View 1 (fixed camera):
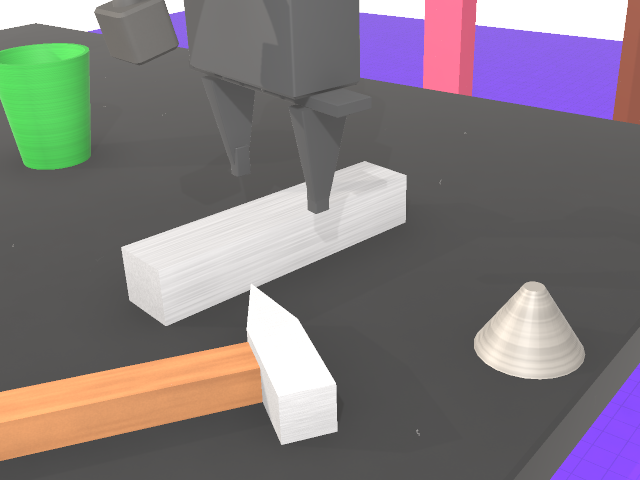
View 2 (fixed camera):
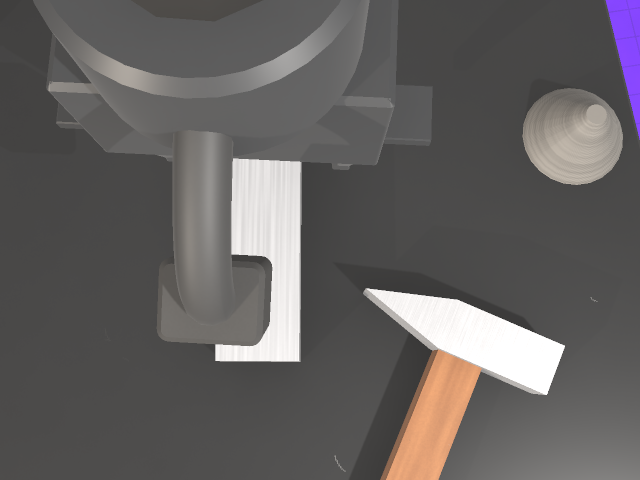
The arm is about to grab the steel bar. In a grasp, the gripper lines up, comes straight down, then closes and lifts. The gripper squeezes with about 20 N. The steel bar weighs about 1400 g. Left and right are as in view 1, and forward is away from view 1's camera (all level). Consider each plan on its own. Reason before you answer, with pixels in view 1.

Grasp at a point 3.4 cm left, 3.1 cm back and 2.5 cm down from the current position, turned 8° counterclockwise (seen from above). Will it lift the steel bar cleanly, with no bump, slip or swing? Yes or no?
Open fingertips: (173, 243) and (250, 279)
Their height above the table: 1.5 cm
Way in: clear.
The fingers overlap it by 1.5 cm from their tips.
Width at the pads: 3.4 cm
Once gripped, the pads press on it about 5° from head-on.
Weight: about 1400 g
Center of mass: (277, 233), 4.5 cm horizontally from the middle of where it's gripped
That's more twist than the pads can resist.
Answer: No

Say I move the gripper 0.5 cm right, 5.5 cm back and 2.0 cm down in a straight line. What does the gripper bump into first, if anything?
Path of the gripper's tip: (277, 190) to (284, 273)
Height above the table: 4.0 cm to 1.9 cm
After 2.8 cm, a finger hits the steel bar at (251, 207).
Answer: The steel bar

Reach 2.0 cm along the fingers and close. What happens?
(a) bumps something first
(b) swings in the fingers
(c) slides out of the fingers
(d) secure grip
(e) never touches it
Open fingertips: (247, 208) and (315, 243)
Their height above the table: 2.0 cm
Way in: clear.
The fingers overlap it by 1.1 cm from their tips.
Width at the pads: 3.4 cm
Once gripped, the pads press on it head-on.
Weight: about 1400 g
Center of mass: (277, 233), 0.2 cm horizontally from the middle of where it's gripped
The pads can hold that.
Answer: d

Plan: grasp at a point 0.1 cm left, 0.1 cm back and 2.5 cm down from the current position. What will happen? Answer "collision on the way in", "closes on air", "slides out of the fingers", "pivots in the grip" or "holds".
Open fingertips: (246, 216) and (314, 252)
Their height above the table: 1.5 cm
Way in: clear.
The fingers overlap it by 1.5 cm from their tips.
Width at the pads: 3.4 cm
Once gripped, the pads press on it head-on.
Weight: about 1400 g
Center of mass: (277, 233), 0.1 cm horizontally from the middle of where it's gripped
The pads can hold that.
Answer: holds

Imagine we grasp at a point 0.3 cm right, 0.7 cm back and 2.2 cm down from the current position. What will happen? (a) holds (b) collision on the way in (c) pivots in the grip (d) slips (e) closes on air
Open fingertips: (251, 216) and (320, 252)
Their height above the table: 1.8 cm
Way in: clear.
The fingers overlap it by 1.2 cm from their tips.
Width at the pads: 3.4 cm
Once gripped, the pads press on it head-on.
Weight: about 1400 g
Center of mass: (277, 233), 0.0 cm horizontally from the middle of where it's gripped
The pads can hold that.
Answer: a

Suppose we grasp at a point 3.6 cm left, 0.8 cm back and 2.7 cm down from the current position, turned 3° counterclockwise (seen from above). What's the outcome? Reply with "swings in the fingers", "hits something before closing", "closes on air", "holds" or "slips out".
Open fingertips: (181, 227) and (247, 263)
Their height above the table: 1.3 cm
Way in: a finger hits the steel bar at (240, 236).
Answer: hits something before closing
